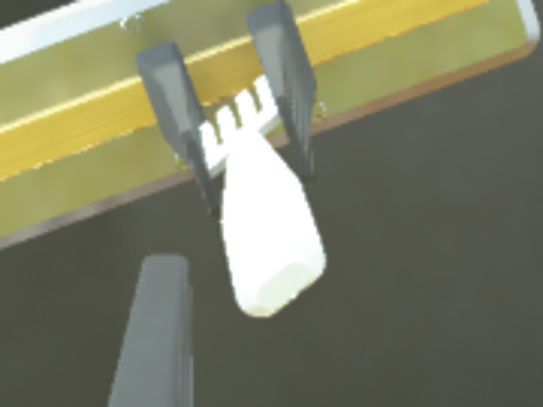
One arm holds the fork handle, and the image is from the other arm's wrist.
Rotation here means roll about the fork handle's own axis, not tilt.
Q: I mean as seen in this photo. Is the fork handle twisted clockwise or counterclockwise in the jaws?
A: Counterclockwise
